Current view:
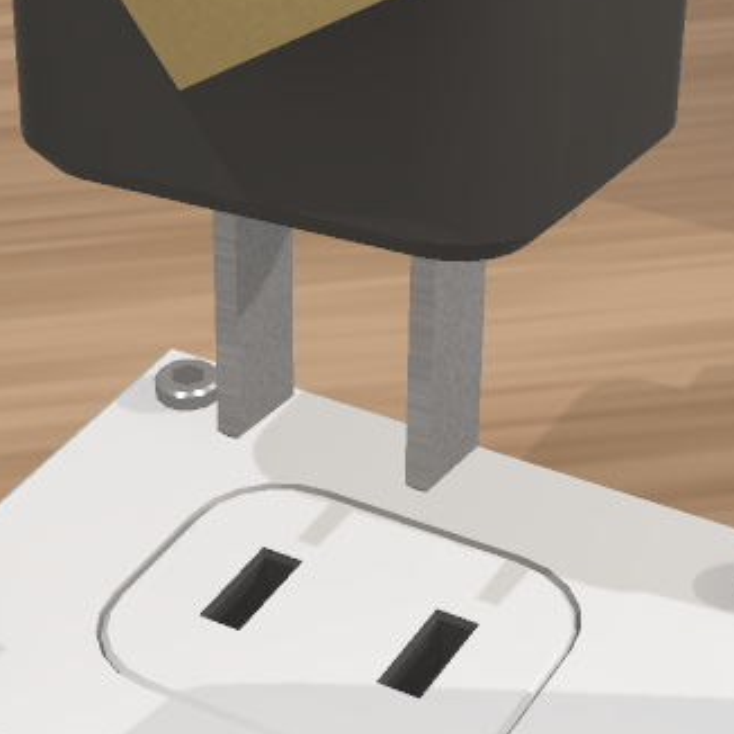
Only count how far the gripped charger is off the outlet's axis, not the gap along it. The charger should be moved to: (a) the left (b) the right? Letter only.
a

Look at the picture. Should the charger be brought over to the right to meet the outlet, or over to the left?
left

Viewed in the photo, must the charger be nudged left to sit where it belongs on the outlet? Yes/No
Yes

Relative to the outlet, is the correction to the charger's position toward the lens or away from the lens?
Toward the lens

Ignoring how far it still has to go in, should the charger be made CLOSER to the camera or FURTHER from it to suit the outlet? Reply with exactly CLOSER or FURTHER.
CLOSER

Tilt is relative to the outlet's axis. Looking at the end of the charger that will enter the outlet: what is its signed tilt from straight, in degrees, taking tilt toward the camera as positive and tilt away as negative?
8°

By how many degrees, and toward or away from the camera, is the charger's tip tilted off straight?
8 degrees, toward the camera.

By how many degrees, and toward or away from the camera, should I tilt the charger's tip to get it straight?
8 degrees, away from the camera.
